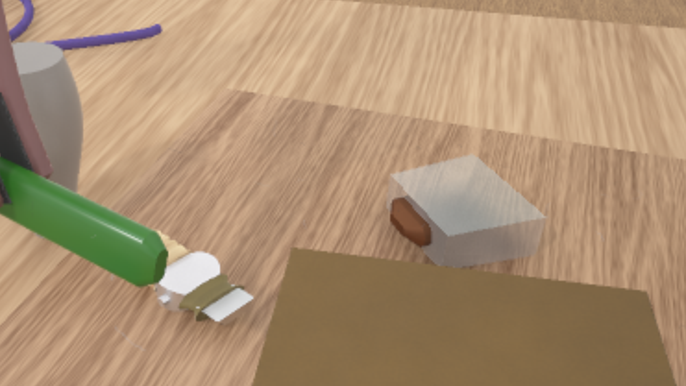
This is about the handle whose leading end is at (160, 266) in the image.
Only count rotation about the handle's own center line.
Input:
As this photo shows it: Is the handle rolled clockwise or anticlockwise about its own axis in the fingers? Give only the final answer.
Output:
clockwise
